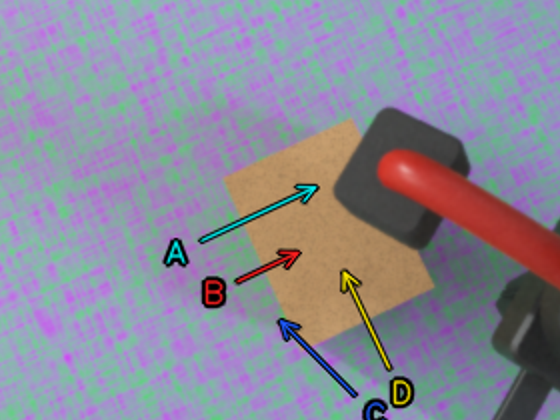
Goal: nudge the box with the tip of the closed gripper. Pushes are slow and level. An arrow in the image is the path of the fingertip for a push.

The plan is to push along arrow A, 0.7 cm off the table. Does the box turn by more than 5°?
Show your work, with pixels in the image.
The push goes from (201, 240) to (315, 187).
In the image, it goes mostly right.
The center of mass is at (326, 235).
The push's line passes above the center of mass.
Pushing right, above the center of mass, turns it clockwise.
Answer: Yes.
